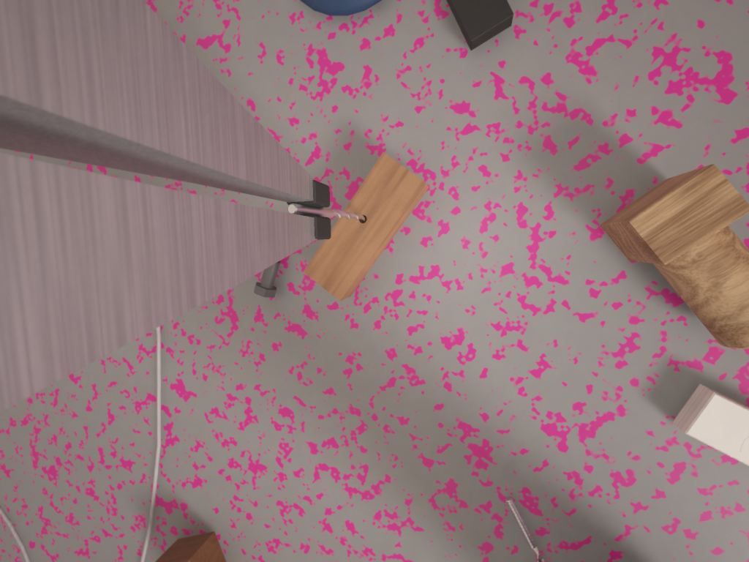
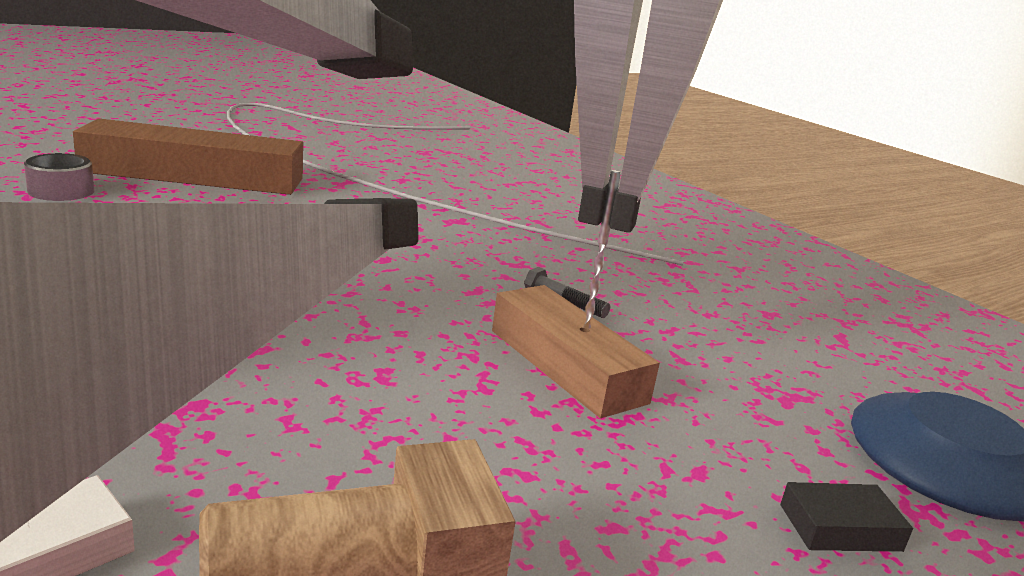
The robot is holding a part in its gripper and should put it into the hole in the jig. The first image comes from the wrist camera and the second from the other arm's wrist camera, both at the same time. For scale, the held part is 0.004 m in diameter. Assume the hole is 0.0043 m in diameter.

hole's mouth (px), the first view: (362, 219)
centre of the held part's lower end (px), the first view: (362, 217)
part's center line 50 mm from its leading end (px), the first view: (313, 211)
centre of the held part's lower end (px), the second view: (586, 327)
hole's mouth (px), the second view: (584, 329)
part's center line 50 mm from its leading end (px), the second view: (608, 209)
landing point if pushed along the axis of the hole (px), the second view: (586, 330)
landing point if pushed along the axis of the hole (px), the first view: (363, 217)
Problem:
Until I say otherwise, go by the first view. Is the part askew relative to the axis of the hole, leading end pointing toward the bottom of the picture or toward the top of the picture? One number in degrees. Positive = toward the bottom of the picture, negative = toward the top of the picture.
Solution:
-2
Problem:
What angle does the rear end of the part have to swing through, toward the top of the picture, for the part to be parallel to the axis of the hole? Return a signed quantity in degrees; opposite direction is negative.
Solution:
2
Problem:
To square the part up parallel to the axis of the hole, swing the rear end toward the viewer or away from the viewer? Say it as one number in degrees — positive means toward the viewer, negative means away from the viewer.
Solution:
6
